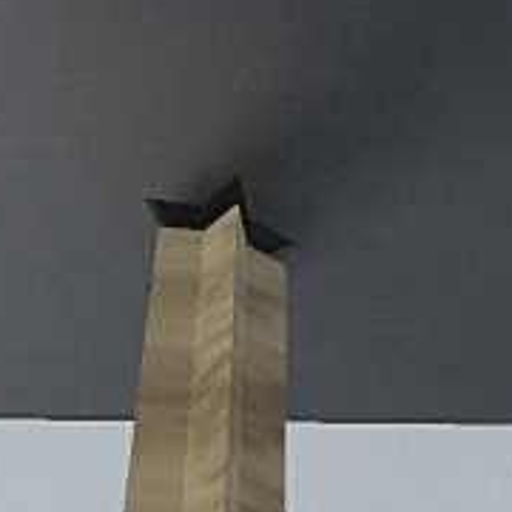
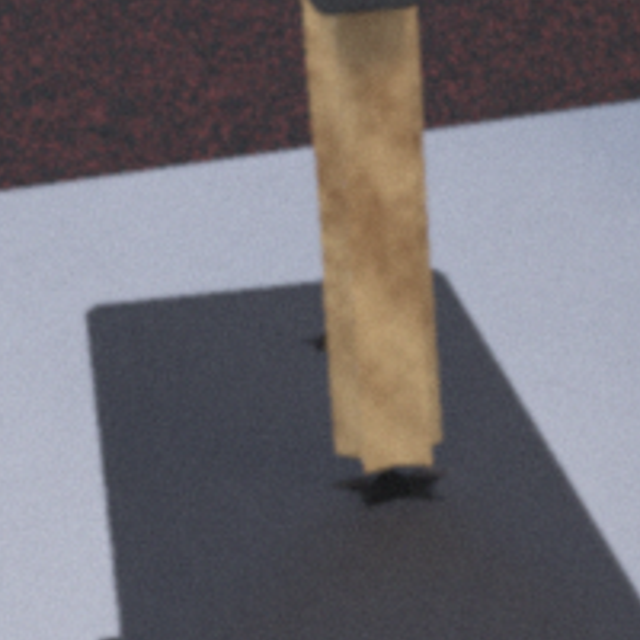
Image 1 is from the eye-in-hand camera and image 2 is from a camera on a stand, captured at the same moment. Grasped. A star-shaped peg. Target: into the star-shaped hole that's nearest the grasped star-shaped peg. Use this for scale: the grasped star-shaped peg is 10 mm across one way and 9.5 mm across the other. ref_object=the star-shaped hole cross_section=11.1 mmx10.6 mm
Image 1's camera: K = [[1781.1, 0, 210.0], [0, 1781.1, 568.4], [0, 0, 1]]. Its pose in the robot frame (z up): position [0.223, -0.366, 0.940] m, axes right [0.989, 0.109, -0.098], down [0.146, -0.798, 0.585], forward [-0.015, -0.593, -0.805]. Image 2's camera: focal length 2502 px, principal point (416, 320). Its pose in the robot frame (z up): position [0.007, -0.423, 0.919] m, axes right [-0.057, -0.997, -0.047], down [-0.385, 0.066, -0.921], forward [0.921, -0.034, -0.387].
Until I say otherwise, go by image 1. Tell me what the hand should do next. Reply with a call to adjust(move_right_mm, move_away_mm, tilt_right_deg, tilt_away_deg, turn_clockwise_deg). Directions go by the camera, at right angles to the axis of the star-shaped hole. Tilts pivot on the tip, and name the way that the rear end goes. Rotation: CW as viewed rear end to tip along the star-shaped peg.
adjust(0.0, 0.0, 1, 0, 0)

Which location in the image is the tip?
(215, 263)

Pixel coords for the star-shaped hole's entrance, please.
(215, 246)

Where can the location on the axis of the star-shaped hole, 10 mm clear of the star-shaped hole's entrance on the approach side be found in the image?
(213, 306)

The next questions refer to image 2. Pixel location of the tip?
(391, 454)

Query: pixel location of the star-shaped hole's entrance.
(393, 484)

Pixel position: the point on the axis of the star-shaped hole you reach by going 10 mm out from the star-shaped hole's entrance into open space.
(386, 384)

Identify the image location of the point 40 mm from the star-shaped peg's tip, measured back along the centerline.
(364, 35)

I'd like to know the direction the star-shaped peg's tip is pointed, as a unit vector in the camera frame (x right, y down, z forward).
[0.06, 0.94, 0.33]

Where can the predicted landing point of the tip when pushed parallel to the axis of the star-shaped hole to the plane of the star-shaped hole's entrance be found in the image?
(393, 484)

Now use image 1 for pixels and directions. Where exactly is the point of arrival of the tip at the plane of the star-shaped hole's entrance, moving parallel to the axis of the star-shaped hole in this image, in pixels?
(216, 246)

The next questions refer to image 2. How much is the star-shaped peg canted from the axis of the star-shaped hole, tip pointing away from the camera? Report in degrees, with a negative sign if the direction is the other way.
1
